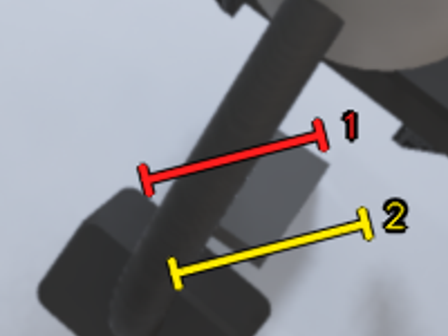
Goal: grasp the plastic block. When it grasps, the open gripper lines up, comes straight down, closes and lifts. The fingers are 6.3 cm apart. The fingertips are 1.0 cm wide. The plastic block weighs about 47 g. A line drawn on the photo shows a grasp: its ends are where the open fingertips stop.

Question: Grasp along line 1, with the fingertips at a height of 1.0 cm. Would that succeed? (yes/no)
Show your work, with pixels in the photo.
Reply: Open fingertips: [146, 180] and [320, 135]
Way in: clear.
The fingers overlap it by 3.0 cm from their tips.
They meet a corner or a slope.
That's too steep for friction to hold.
Answer: no
